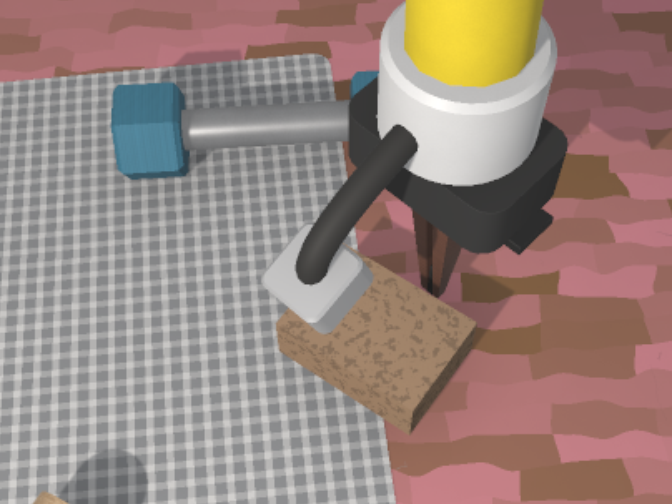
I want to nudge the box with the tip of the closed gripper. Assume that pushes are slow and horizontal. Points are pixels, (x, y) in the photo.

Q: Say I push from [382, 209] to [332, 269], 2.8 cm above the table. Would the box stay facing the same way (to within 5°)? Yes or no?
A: No
